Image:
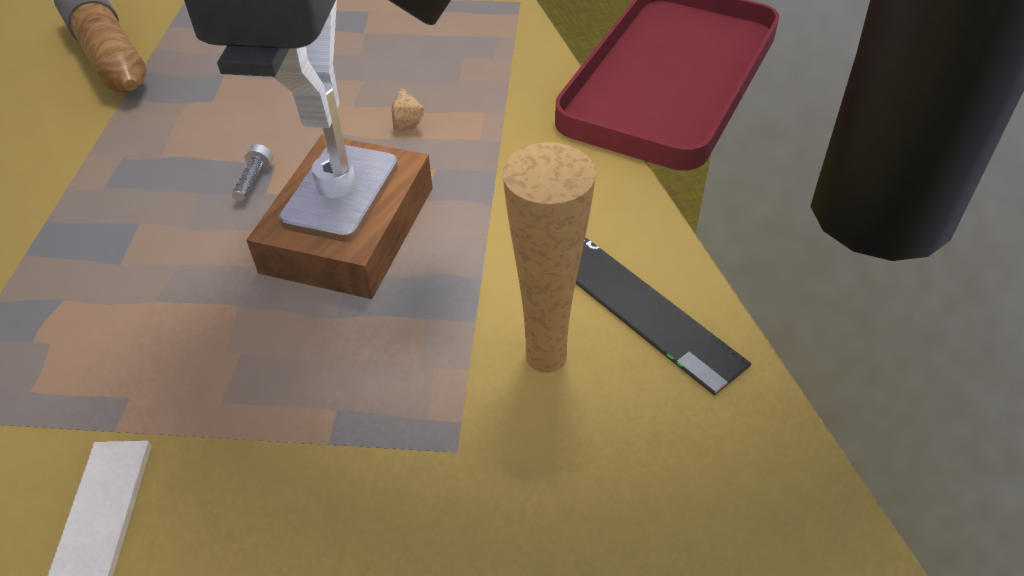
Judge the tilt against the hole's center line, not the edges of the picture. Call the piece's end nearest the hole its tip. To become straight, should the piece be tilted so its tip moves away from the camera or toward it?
It should be tilted so its tip moves toward the camera.
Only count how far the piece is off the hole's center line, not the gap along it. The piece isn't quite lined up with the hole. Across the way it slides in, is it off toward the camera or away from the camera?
toward
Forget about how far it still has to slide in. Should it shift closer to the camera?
No
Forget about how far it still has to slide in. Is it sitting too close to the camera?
Yes
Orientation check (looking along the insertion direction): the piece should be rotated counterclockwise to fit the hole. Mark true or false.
False
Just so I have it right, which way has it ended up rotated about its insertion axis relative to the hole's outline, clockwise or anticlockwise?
Anticlockwise
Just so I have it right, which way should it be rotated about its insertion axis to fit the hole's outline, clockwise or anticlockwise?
Clockwise
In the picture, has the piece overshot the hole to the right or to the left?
It has overshot to the right.
